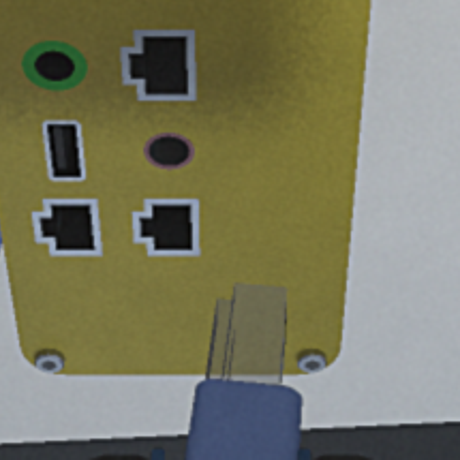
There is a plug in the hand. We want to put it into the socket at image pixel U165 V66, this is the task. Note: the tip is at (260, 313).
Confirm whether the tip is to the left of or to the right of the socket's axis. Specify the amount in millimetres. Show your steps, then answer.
Tip at (260, 313), socket at (165, 66)
Gap along the axis ≈ 43.3 mm
Pushed straight in, it lands at (254, 86)
Its miss has a component of 89.4 px to the right
Scale that way ≈ 6.36 px/mm
Offset = 89.4 / 6.36 = 14.1 mm
Answer: right, 14.1 mm

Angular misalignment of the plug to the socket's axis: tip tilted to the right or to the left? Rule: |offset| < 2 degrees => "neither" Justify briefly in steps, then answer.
Tip at (260, 313)
10 mm back along its center line: (252, 382)
If it were straight, that would be at (262, 383)
The difference has a component of 9.2 px to the left
At about 8.36 px/mm, that's 9.2 / 8.36 = 1.1 mm
Its rear end leans asin(1.1 / 10) = 6° that way, so its tip points to the right
Answer: right

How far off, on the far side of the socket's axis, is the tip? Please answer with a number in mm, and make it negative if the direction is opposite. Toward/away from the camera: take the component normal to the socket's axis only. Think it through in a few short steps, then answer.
Tip at (260, 313), socket at (165, 66)
Gap along the axis ≈ 43.3 mm
Pushed straight in, it lands at (254, 86)
Its miss has a component of 18.7 px further from the camera
Scale that way ≈ 4.85 px/mm
Offset = 18.7 / 4.85 = 3.9 mm
Answer: 3.9

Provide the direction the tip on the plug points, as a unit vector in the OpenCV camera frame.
[0.11, -0.56, 0.82]

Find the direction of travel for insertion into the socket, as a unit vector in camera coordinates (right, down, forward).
[0.00, -0.56, 0.83]

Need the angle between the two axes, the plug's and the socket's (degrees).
6 degrees
